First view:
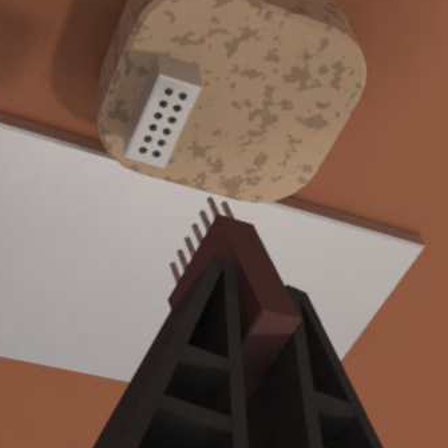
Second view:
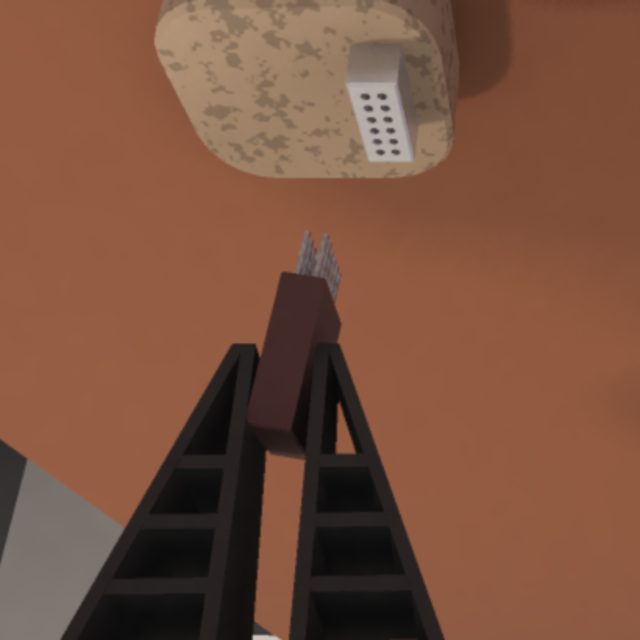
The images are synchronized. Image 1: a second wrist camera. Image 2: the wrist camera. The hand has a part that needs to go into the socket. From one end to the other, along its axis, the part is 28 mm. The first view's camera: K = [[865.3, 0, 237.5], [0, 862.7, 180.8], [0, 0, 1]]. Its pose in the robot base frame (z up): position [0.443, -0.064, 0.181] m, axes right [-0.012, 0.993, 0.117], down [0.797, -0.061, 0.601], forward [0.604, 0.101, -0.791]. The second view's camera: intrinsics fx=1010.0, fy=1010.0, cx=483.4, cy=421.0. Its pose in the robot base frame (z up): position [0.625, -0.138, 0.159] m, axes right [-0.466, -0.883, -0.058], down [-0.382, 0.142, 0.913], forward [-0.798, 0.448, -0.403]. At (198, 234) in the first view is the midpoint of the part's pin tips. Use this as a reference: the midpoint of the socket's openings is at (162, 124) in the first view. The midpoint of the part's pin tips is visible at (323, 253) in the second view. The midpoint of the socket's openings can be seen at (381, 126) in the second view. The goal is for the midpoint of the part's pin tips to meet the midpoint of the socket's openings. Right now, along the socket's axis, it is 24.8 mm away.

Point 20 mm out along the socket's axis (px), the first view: (168, 195)
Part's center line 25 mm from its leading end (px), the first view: (244, 344)
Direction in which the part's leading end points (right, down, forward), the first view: [-0.28, -0.53, 0.80]
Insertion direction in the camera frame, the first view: [-0.12, -0.60, 0.79]
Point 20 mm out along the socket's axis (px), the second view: (367, 234)
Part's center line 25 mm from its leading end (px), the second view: (284, 419)
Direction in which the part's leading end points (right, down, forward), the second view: [0.17, -0.95, 0.27]
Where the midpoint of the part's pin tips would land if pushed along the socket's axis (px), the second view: (343, 116)
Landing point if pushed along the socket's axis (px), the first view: (186, 143)
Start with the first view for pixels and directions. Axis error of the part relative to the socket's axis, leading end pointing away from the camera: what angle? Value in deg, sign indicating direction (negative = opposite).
3
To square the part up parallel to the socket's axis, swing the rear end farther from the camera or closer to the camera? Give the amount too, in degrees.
Farther, 3°
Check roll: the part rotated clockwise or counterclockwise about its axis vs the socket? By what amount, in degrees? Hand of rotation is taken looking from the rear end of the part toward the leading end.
Clockwise, 6°
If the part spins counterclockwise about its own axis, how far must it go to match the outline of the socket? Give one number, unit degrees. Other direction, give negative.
6
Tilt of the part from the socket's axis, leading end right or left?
Left
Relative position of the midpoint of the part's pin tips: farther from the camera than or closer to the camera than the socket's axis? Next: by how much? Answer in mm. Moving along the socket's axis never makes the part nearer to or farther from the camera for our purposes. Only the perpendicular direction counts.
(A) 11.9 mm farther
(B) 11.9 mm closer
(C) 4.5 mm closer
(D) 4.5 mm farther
D
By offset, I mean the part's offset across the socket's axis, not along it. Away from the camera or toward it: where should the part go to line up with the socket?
Toward it
